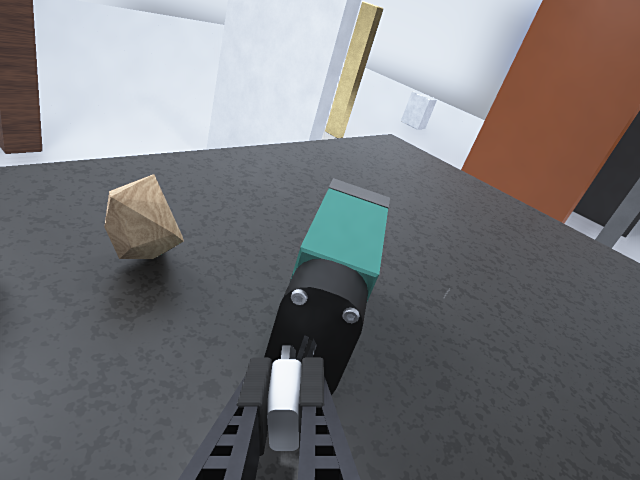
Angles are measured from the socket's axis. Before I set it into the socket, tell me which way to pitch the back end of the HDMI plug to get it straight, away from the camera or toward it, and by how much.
Away from the camera by 5°
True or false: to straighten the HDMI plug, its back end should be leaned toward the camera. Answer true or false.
false
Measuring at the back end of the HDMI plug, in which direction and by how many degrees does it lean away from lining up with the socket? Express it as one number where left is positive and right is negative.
-10°
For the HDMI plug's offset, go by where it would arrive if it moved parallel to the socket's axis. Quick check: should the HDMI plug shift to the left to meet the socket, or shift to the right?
It should shift to the right.
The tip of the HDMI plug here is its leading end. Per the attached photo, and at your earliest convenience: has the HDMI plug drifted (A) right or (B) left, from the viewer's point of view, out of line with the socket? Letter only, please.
B
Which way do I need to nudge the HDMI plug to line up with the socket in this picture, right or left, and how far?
Right, 4.5 mm
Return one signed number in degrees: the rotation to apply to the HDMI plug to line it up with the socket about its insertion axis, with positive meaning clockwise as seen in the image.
16
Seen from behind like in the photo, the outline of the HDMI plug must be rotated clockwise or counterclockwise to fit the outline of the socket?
clockwise
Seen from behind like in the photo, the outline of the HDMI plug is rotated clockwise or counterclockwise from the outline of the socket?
counterclockwise
